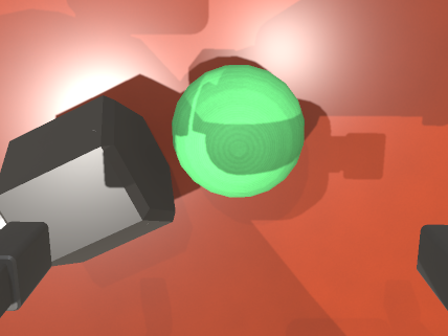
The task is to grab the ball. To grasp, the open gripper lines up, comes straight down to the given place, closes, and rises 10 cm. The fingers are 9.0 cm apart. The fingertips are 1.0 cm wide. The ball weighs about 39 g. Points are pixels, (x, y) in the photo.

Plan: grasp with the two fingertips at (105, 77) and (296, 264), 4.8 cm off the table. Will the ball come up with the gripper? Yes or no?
No
